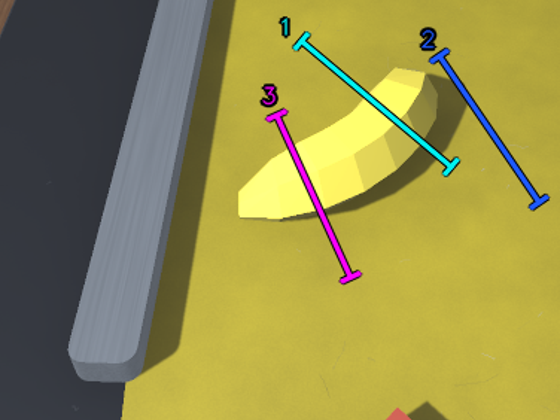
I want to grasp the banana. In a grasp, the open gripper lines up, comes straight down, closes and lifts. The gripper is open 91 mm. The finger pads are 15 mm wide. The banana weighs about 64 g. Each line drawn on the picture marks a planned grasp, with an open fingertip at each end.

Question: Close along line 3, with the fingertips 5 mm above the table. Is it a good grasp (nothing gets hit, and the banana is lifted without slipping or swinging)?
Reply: Yes
